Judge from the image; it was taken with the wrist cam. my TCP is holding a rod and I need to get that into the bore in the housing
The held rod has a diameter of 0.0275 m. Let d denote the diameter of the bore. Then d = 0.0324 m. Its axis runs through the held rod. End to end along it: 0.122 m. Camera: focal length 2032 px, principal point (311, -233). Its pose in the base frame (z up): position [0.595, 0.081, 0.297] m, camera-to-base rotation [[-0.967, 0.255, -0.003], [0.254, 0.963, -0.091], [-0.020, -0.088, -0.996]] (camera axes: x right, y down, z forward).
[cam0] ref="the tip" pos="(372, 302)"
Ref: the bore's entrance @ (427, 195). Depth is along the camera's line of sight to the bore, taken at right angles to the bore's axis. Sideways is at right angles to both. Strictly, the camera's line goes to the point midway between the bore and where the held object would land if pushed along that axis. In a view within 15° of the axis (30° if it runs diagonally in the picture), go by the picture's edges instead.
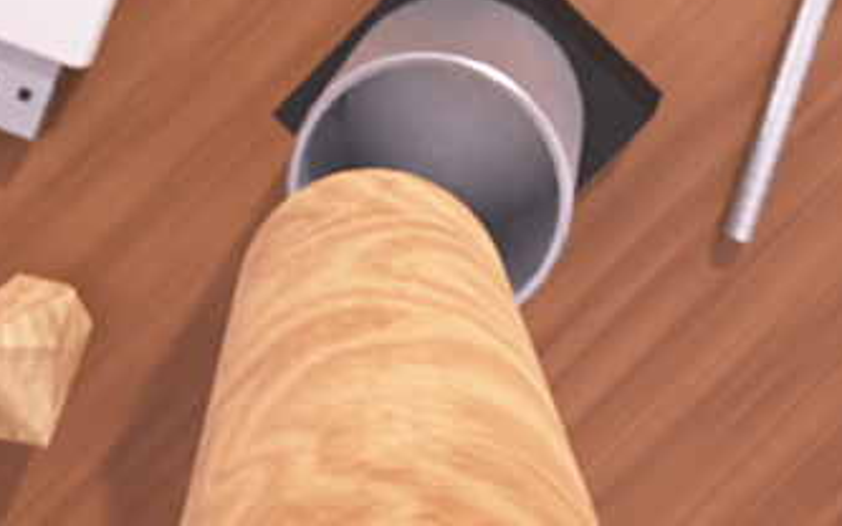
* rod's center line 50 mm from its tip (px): (381, 450)
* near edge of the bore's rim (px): (476, 75)
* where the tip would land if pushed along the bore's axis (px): (418, 192)
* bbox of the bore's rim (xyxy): [297, 65, 559, 324]
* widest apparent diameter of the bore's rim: 268 px
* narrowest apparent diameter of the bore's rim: 255 px

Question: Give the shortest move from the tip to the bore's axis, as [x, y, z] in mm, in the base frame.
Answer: [-0.9, 0.6, 0.1]
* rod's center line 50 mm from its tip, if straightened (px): (285, 510)

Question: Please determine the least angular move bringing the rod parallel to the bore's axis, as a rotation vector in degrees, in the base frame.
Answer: [-3, 10, 0]

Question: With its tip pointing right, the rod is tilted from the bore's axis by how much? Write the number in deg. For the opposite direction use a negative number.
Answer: -6

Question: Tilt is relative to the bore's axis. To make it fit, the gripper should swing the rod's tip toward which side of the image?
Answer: Right
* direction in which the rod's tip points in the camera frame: [0.02, 0.03, 1.00]

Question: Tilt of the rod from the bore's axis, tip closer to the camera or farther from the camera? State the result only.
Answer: farther
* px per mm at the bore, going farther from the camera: 8.0

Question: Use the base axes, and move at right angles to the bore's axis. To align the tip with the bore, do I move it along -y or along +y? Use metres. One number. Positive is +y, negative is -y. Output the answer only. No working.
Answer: 0.001

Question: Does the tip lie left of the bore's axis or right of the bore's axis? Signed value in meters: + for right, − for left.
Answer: -0.001

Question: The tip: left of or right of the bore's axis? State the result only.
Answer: left
